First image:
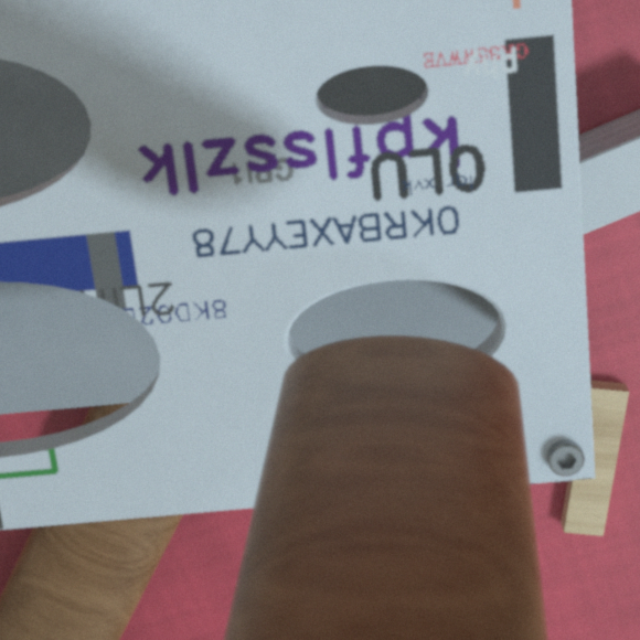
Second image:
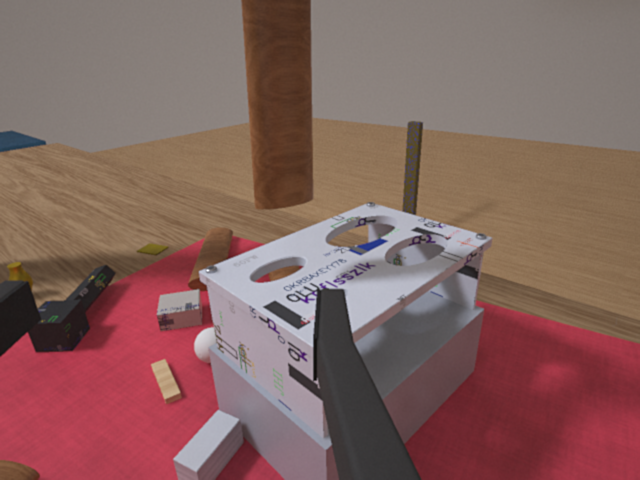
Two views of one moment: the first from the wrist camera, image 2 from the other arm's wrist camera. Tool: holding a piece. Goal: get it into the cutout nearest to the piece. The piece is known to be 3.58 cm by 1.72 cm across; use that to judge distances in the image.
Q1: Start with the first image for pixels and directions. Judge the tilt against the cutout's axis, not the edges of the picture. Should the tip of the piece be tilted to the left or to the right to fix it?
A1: The tip should be tilted to the left.

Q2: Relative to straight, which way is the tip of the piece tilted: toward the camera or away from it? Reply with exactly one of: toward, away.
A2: toward

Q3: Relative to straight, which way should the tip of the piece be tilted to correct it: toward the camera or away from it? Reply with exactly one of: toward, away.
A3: away

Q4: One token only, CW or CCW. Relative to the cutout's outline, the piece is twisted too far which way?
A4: CW

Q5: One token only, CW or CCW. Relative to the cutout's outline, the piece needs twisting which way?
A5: CCW

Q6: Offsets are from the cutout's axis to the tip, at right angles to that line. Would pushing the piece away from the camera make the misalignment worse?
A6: No

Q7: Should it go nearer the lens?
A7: No
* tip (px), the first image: (400, 387)
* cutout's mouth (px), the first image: (394, 335)
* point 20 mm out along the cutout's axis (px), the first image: (398, 380)
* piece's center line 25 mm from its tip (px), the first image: (395, 472)
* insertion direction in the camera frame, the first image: [0.00, -0.31, 0.95]
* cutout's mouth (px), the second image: (279, 268)
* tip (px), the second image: (285, 202)
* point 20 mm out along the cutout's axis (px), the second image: (277, 238)
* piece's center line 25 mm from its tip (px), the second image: (283, 155)
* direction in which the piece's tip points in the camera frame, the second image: [0.01, 0.93, 0.36]
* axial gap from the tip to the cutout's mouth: 44 mm
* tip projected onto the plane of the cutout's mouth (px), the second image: (289, 274)
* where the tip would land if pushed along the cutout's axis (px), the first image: (392, 283)

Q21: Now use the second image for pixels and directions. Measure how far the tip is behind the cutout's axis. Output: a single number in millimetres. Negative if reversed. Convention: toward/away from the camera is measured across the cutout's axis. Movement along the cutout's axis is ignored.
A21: -8
